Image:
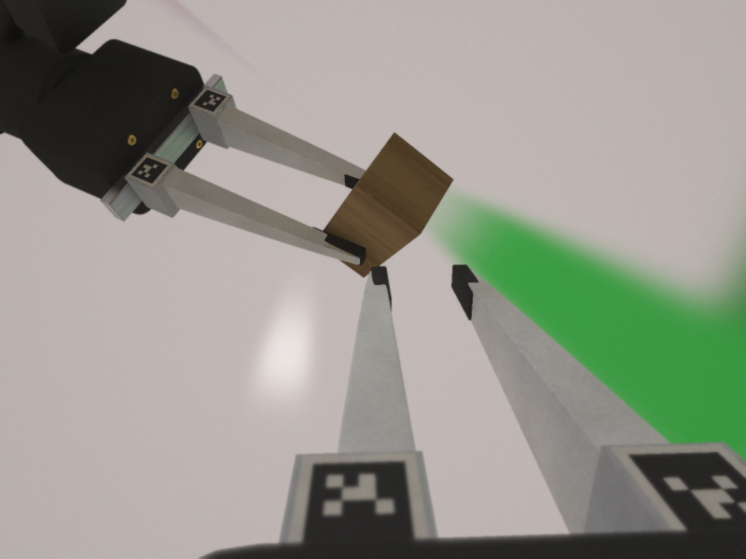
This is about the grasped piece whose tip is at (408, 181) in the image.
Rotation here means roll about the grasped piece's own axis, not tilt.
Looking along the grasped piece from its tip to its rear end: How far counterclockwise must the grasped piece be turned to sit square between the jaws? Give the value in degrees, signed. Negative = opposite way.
5
